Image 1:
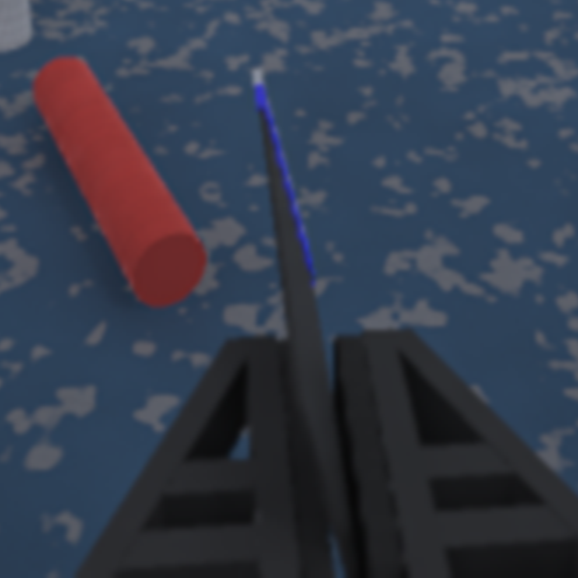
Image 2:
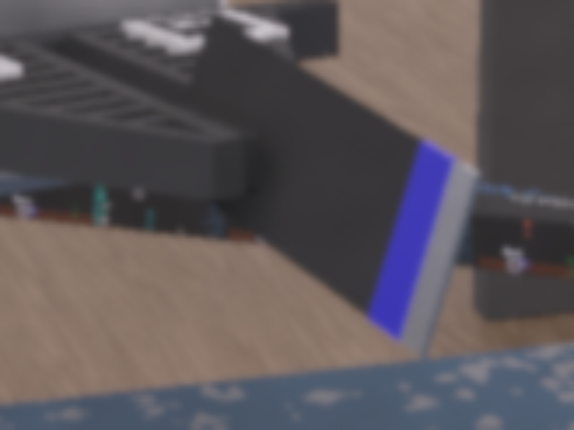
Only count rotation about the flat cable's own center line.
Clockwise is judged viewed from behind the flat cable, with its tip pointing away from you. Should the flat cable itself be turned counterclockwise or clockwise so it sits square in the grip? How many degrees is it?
15° clockwise

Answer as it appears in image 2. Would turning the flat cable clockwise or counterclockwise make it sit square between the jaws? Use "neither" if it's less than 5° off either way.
Counterclockwise

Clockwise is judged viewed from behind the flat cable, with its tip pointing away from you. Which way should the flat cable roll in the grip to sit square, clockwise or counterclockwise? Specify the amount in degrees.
15° clockwise

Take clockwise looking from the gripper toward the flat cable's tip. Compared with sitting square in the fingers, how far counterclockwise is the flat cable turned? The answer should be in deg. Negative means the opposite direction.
+15
